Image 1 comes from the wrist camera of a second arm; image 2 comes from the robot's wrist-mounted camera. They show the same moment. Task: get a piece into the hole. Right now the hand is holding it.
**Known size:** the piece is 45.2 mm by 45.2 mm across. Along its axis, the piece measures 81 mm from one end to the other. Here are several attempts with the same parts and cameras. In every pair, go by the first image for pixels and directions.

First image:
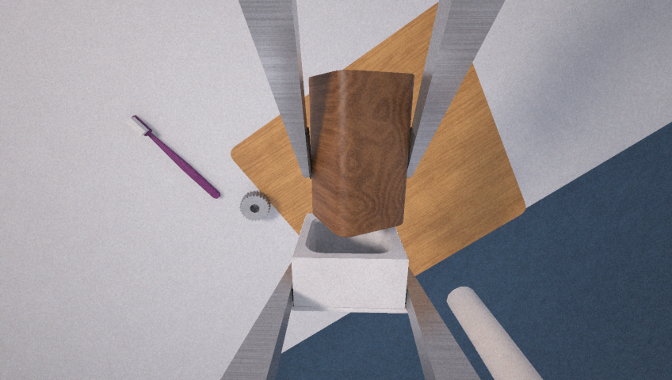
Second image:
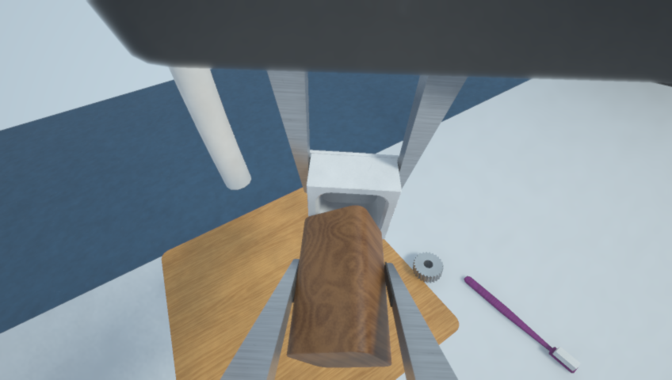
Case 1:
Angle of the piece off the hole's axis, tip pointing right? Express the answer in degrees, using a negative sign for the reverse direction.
0.0
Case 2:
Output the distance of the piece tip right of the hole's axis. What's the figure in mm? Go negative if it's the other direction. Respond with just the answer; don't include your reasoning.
4
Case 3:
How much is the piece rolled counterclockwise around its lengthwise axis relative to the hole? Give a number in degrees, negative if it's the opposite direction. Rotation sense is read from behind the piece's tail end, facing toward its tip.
28.2
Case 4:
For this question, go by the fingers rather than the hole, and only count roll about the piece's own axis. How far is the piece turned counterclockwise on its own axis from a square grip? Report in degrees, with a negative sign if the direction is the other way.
26.3
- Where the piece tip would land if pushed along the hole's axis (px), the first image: [355, 232]

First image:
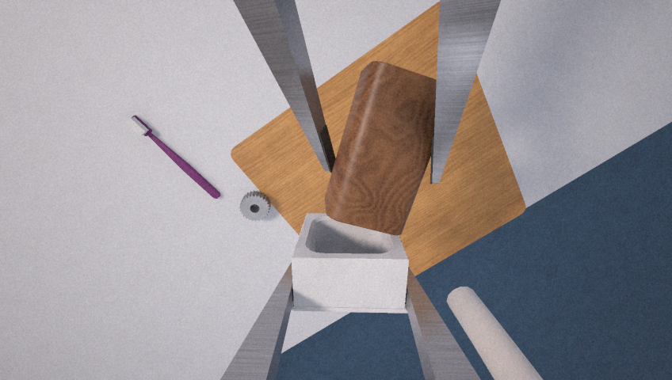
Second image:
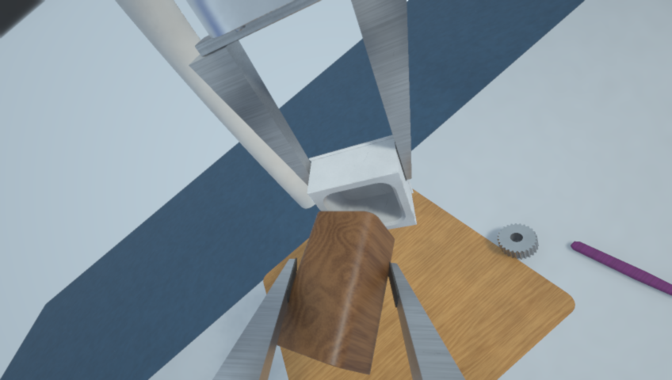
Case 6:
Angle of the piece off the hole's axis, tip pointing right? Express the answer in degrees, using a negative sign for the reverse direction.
-16.1
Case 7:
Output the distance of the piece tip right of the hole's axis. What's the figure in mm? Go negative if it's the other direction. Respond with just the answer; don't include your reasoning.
7
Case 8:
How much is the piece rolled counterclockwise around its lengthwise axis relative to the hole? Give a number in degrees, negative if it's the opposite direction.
5.5
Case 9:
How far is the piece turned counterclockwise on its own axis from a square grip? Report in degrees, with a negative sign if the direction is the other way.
29.5
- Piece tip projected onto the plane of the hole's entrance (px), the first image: [359, 232]

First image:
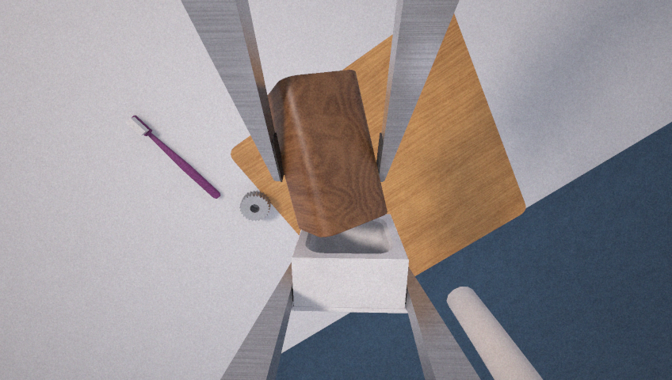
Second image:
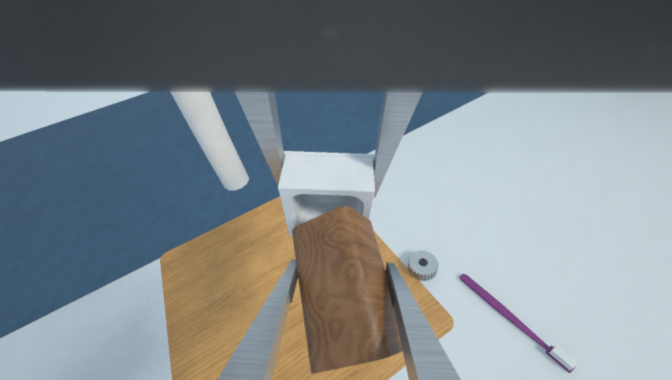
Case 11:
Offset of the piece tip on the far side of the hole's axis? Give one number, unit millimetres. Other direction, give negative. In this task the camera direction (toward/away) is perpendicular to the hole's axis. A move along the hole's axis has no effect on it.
-3
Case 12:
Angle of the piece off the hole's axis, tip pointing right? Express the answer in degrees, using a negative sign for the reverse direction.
14.1
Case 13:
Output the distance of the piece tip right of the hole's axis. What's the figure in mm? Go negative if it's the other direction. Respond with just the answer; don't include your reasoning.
-5
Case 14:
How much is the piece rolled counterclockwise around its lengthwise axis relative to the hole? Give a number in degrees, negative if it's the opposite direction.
30.8
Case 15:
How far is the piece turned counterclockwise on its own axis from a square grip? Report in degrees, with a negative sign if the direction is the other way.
29.6
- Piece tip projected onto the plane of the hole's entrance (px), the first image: [341, 234]

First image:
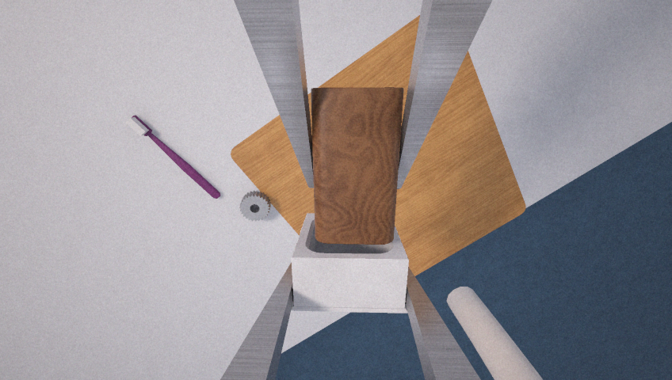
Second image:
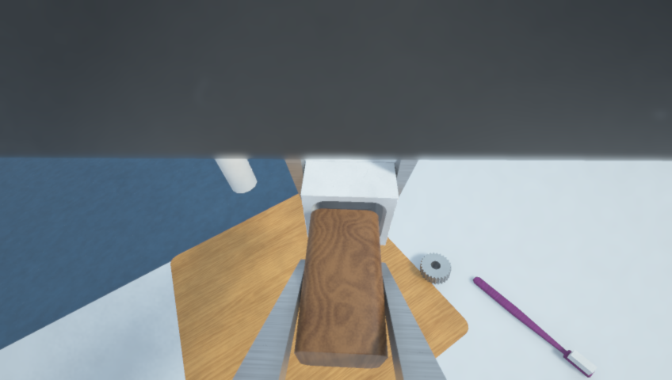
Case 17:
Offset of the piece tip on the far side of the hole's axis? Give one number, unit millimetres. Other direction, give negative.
0
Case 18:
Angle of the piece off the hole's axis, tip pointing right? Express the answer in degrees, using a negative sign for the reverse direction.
0.0
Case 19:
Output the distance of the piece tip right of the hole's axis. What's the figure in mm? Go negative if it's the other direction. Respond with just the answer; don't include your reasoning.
3
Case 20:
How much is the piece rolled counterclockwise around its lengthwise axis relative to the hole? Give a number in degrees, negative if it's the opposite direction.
-0.6
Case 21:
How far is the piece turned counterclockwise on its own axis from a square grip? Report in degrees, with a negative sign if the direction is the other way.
0.0
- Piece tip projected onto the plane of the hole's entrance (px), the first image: [353, 232]

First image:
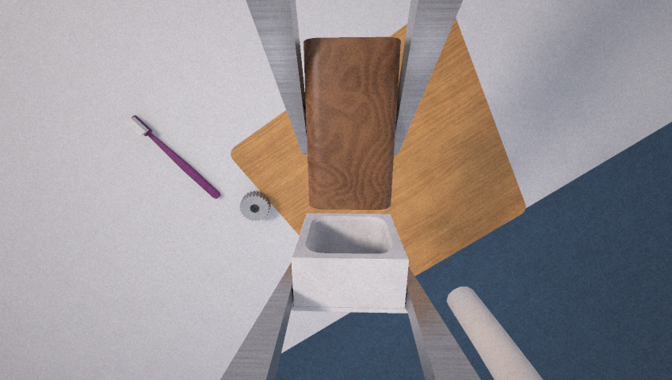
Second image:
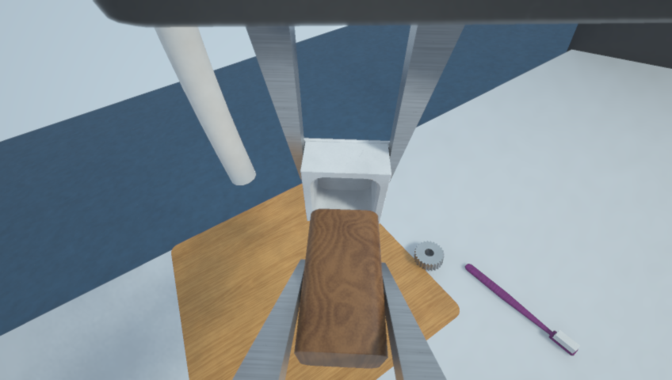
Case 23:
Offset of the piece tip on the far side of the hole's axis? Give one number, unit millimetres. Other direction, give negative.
0
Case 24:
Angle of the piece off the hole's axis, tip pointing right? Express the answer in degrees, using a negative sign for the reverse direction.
0.0
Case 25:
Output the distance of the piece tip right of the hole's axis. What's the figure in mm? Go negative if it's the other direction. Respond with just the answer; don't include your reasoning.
0
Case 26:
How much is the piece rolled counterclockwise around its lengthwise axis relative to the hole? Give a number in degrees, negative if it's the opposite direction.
0.0
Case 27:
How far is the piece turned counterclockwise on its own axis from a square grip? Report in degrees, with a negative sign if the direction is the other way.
0.0
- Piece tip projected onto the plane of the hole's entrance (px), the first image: [348, 232]

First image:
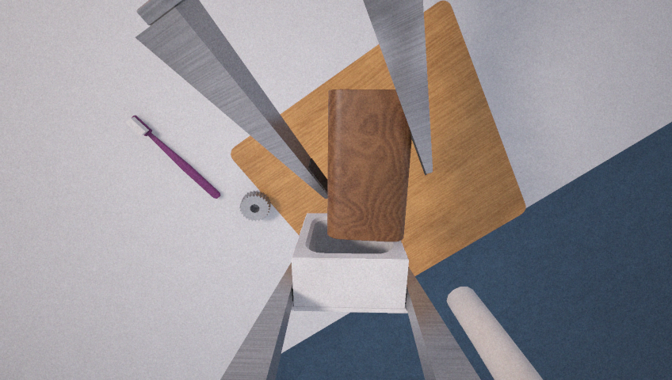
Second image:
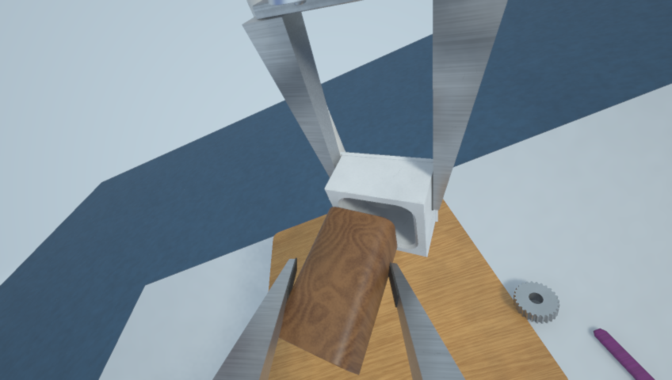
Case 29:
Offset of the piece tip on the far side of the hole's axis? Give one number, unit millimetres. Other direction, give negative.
6
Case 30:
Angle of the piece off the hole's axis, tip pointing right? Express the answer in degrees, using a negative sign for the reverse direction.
-0.8
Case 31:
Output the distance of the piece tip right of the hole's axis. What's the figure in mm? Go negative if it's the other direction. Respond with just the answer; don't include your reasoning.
10
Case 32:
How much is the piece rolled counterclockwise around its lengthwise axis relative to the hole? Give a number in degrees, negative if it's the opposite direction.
-3.4
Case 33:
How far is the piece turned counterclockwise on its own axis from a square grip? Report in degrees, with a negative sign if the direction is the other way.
14.8
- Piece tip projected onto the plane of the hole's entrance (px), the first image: [364, 228]
